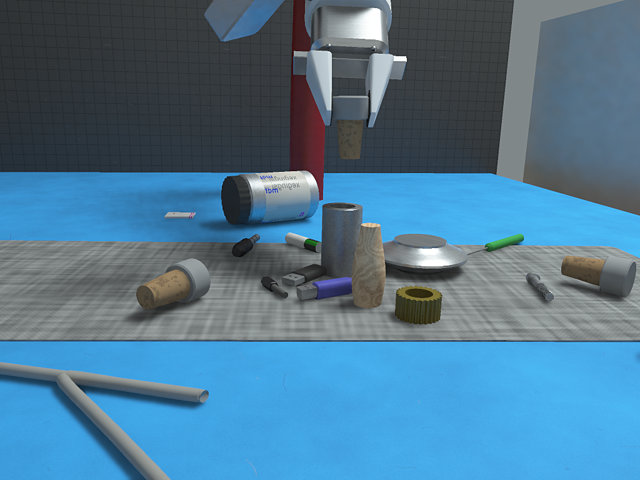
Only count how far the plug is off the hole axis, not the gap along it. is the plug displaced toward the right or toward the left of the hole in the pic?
toward the right
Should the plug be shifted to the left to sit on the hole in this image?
Yes
